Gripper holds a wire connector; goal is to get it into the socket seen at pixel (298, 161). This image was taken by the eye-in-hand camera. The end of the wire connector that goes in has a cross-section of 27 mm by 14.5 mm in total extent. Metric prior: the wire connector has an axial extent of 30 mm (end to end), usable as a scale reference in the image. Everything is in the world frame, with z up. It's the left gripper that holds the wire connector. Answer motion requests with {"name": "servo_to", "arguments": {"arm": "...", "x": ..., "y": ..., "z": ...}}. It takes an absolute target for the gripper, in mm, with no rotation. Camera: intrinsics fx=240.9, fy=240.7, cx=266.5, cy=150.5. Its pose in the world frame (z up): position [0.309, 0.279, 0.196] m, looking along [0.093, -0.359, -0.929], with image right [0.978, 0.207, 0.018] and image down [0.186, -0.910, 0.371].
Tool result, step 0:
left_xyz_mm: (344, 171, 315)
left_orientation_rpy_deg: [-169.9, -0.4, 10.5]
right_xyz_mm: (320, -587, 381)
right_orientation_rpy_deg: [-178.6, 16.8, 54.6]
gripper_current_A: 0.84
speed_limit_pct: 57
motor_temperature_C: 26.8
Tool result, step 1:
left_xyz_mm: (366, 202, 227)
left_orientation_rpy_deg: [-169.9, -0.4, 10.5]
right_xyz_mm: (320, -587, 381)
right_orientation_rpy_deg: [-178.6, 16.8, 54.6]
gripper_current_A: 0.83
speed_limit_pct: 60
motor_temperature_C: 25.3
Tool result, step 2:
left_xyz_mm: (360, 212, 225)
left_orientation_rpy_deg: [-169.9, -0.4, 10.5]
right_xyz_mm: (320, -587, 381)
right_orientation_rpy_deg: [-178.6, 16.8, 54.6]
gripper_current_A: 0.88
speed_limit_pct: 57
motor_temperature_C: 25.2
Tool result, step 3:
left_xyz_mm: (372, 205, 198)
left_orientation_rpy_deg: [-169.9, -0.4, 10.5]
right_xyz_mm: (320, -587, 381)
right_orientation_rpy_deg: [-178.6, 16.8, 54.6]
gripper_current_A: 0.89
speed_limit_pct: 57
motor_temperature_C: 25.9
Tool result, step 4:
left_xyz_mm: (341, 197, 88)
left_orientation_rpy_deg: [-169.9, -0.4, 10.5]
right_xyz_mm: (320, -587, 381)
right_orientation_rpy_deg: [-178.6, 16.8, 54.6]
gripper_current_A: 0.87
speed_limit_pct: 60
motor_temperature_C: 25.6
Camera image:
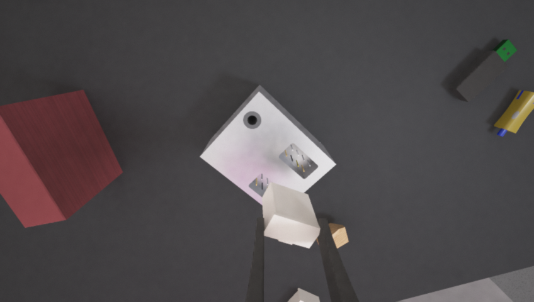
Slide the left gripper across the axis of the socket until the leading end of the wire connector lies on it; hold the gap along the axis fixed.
{"name": "servo_to", "arguments": {"arm": "left", "x": 350, "y": 212, "z": 88}}
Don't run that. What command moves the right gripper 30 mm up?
{"name": "servo_to", "arguments": {"arm": "right", "x": 320, "y": -587, "z": 411}}
